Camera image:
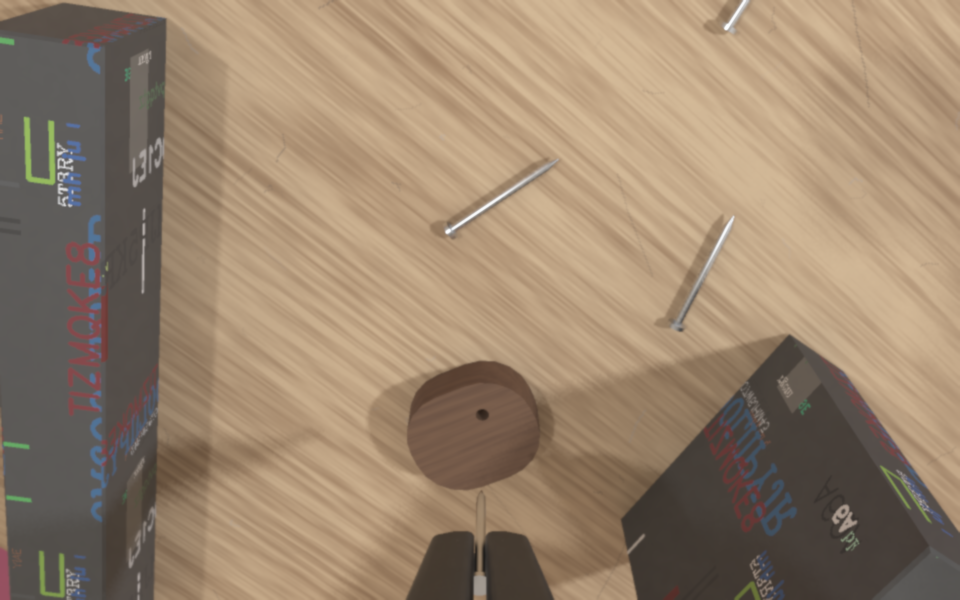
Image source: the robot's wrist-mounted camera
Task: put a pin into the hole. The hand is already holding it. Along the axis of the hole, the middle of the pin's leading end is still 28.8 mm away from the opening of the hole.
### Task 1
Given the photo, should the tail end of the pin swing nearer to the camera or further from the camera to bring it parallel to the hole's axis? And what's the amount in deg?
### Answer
0 degrees

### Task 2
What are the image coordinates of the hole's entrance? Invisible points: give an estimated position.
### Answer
x=482, y=414

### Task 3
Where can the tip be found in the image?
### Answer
x=481, y=490

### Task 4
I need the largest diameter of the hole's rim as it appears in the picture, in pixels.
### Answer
14 px

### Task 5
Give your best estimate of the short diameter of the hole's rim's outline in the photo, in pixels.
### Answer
12 px

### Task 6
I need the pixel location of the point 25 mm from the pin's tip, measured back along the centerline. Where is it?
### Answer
x=479, y=573

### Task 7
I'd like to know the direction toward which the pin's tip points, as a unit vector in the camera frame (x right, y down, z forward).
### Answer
[0.01, -0.39, 0.92]

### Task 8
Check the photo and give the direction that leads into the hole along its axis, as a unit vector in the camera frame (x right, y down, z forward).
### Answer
[0.01, -0.40, 0.92]

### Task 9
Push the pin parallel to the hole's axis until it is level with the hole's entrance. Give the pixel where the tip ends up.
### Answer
x=482, y=416

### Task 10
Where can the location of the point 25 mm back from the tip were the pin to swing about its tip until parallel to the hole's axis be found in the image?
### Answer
x=480, y=573
